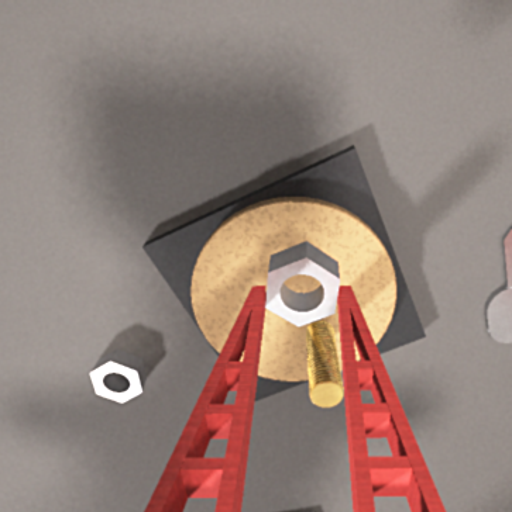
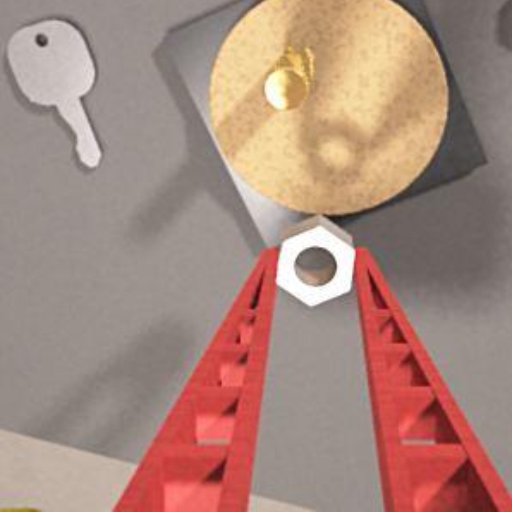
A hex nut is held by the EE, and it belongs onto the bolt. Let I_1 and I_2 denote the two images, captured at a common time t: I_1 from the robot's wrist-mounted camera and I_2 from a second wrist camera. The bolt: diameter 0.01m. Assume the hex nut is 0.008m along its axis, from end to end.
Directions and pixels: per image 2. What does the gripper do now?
Swing the hex nut's rear end 5° farther from the camera, pivoting on its leading end. Shift the hex nut 13.2 mm left and 37.0 mm closer to the camera. Then slide it straight on.
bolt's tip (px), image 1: (326, 395)
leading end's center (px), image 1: (302, 274)
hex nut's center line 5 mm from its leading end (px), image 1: (302, 285)
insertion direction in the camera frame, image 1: [-0.05, -0.55, 0.83]
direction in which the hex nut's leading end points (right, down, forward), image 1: [-0.01, -0.61, 0.79]
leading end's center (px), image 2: (315, 250)
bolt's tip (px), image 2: (286, 89)
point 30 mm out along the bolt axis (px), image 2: (270, 127)
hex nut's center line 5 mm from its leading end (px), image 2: (315, 259)
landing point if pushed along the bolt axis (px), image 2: (315, 248)
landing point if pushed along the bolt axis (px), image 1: (302, 273)
